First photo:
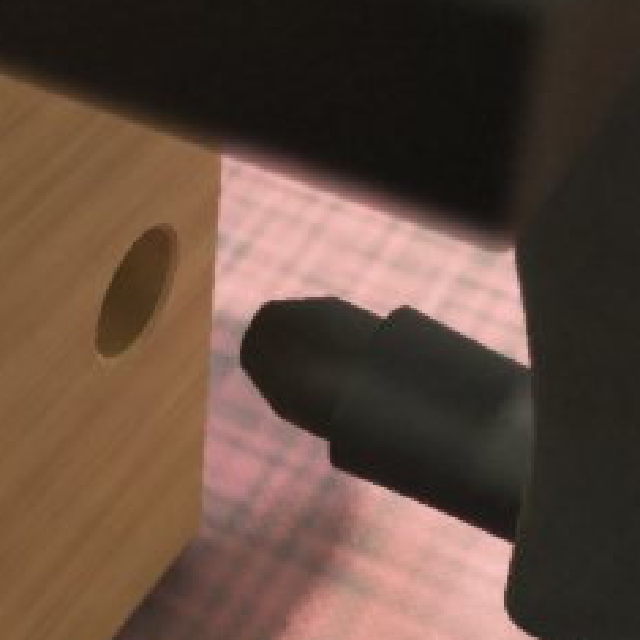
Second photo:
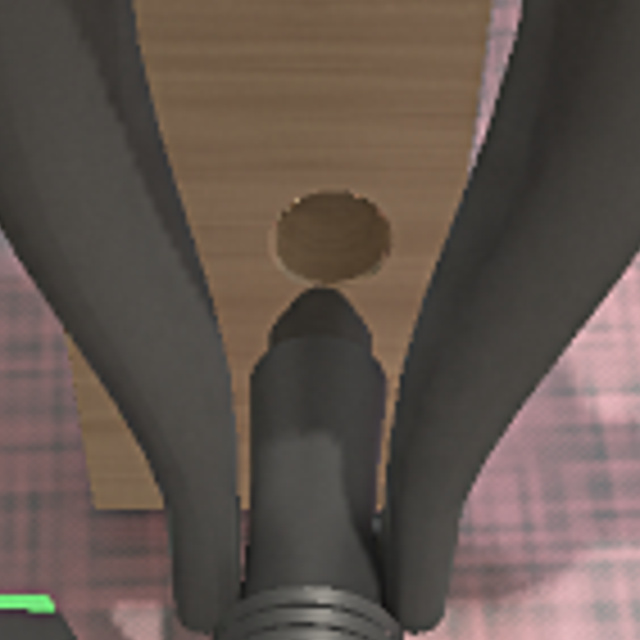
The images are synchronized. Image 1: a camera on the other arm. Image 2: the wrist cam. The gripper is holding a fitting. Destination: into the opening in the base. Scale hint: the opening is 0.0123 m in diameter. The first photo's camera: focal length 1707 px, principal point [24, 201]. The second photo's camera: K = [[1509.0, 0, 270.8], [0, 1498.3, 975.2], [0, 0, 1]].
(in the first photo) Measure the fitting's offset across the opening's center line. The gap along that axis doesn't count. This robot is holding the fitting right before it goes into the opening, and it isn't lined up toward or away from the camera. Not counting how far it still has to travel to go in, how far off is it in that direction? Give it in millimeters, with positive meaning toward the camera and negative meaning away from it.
+3 mm

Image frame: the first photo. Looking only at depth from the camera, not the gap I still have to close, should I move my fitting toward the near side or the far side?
Toward the far side.

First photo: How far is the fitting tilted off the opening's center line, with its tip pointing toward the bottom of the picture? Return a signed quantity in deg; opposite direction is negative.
-1.1
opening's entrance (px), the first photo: [138, 295]
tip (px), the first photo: [259, 334]
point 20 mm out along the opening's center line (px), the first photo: [347, 388]
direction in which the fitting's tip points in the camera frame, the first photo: [-0.79, -0.36, 0.50]
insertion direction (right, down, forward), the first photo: [-0.82, -0.35, 0.46]
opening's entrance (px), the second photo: [330, 242]
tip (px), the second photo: [321, 310]
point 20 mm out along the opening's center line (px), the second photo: [333, 388]
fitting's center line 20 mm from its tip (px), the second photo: [315, 463]
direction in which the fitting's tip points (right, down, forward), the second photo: [0.04, -0.93, 0.37]
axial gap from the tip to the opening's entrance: 12 mm
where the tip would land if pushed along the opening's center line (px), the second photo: [320, 220]
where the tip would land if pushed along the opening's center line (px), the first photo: [131, 278]
